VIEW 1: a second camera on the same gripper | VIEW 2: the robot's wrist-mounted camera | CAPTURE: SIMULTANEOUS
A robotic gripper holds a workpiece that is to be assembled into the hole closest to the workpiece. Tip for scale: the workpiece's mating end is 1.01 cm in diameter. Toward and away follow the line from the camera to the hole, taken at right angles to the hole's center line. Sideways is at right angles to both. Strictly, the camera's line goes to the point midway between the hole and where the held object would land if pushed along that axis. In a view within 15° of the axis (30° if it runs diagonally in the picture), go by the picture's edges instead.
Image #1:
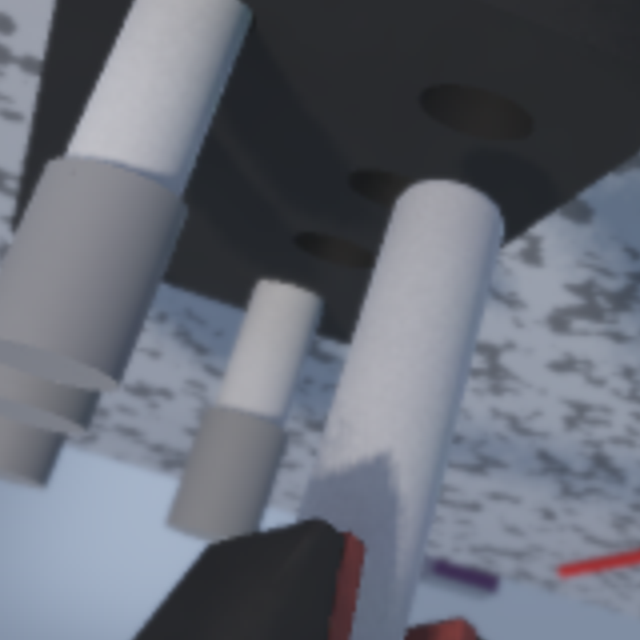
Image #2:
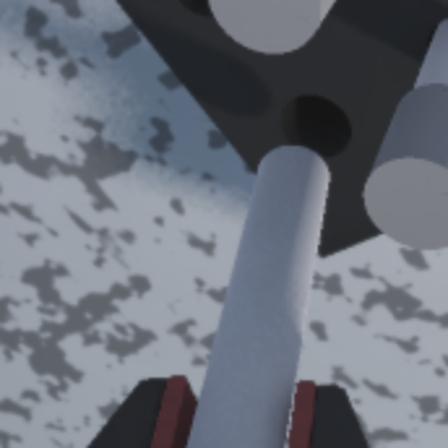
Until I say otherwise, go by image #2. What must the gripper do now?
Swing the workpiece's rear end 12° left and 4° toward the camera, pivoting on its tip. Then slide it straight in.
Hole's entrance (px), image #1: (476, 113)
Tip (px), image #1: (452, 210)
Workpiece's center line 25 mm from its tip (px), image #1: (375, 481)
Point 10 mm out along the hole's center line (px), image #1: (448, 212)
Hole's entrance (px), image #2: (315, 126)
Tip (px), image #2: (295, 168)
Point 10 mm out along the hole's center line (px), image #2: (294, 167)
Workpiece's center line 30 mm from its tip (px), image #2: (253, 364)
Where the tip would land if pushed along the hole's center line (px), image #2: (316, 128)
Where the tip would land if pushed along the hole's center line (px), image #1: (479, 112)
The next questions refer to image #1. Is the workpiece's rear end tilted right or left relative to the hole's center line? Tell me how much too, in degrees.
0°
